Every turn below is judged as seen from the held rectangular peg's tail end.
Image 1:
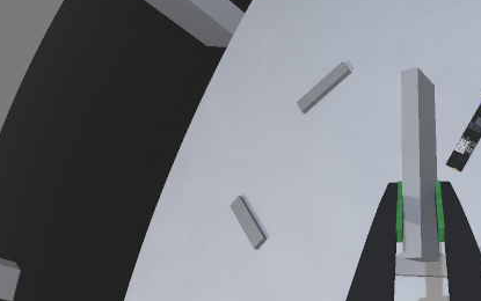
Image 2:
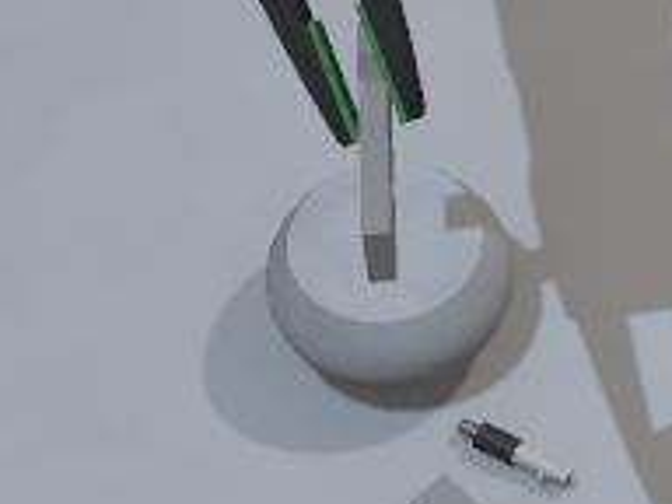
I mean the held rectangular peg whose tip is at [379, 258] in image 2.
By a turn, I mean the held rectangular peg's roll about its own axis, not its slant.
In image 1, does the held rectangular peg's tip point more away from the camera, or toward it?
Away
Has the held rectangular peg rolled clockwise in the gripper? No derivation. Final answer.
No
